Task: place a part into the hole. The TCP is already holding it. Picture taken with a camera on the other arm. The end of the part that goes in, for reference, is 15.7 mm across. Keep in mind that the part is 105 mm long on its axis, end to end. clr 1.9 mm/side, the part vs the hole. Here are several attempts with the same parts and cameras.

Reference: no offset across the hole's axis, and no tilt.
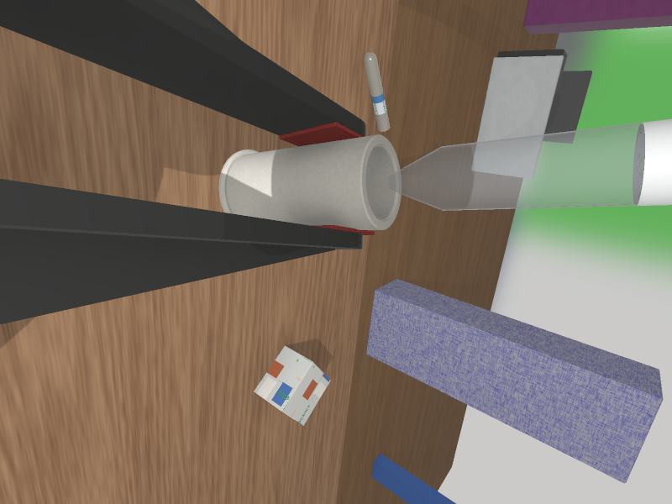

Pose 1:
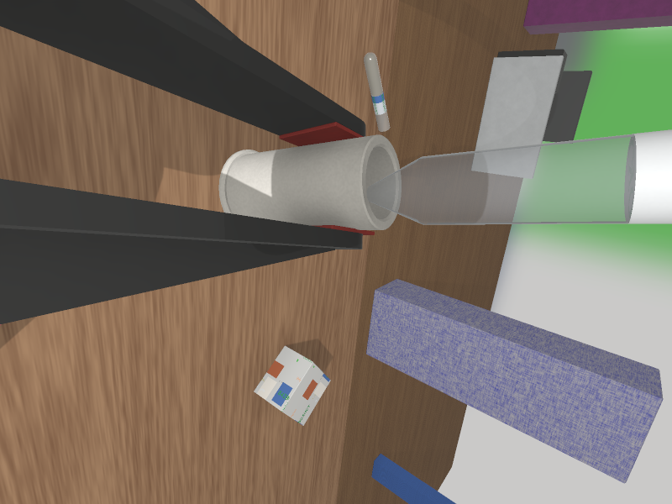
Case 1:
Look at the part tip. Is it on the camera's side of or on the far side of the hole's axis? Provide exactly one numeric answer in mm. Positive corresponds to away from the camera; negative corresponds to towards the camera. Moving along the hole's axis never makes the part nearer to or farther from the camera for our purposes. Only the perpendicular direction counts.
-8.6
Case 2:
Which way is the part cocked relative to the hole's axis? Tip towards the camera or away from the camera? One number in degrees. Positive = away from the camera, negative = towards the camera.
0
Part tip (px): (370, 194)

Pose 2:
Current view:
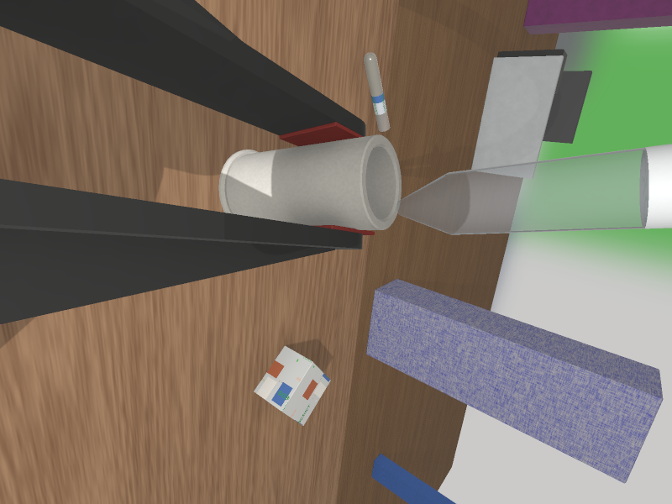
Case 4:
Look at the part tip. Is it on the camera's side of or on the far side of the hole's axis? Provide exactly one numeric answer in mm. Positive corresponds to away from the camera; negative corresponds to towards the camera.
2.5
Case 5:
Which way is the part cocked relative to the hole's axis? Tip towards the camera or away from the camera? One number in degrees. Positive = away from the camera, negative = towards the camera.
2
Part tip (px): (399, 207)

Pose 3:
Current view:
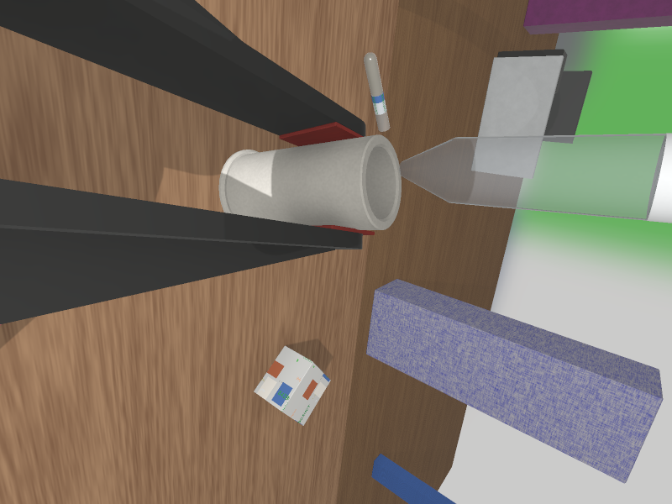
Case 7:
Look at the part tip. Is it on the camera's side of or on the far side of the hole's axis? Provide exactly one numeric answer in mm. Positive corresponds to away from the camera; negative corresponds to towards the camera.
1.5
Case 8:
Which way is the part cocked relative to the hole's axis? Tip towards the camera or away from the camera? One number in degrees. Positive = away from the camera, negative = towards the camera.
6
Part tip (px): (402, 168)

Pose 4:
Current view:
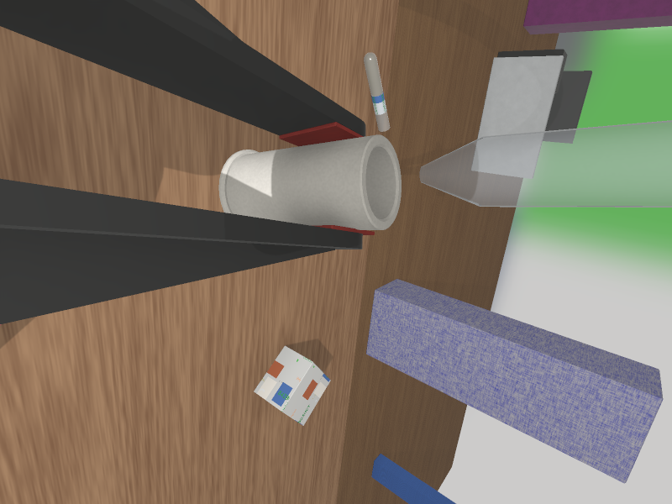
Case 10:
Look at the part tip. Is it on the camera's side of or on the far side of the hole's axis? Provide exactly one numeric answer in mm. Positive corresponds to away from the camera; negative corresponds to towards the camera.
-3.1
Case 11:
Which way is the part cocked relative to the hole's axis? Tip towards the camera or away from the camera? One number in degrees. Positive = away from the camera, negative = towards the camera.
-2
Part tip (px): (422, 174)

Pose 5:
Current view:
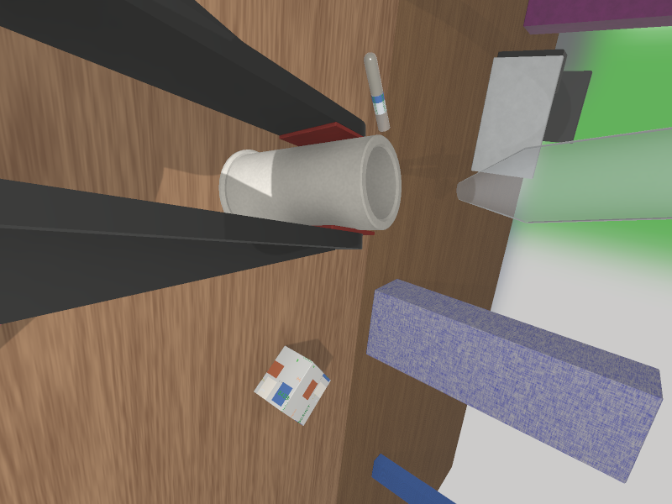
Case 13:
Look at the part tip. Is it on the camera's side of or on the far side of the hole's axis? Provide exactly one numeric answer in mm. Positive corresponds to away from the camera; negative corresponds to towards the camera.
-4.9
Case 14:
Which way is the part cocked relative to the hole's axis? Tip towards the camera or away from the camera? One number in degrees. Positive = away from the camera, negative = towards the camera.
4
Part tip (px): (459, 191)

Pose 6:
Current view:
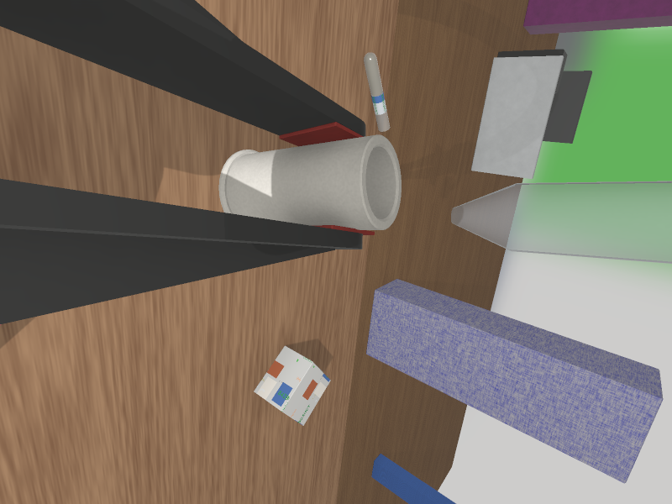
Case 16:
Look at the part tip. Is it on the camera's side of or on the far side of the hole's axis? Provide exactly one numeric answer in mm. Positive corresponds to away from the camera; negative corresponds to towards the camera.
1.5
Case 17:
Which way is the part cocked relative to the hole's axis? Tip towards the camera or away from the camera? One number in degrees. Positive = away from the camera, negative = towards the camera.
1
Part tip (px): (453, 215)

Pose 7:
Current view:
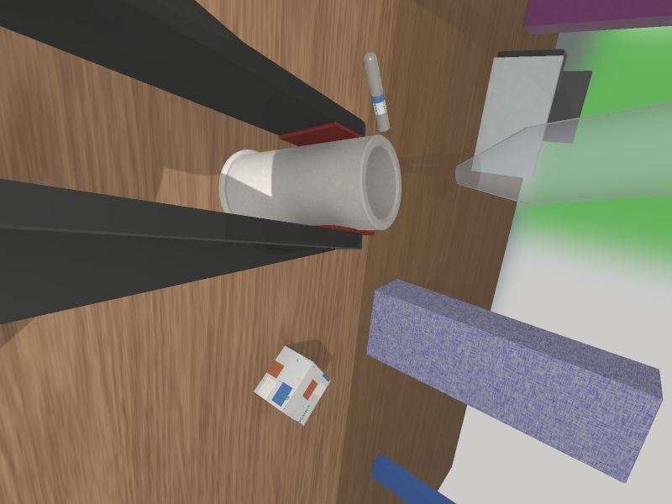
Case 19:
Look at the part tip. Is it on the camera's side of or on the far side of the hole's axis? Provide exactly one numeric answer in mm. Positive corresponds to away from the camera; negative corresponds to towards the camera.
-7.5
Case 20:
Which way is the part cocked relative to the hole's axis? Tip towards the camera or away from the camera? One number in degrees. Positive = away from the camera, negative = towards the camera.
-2
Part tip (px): (457, 175)
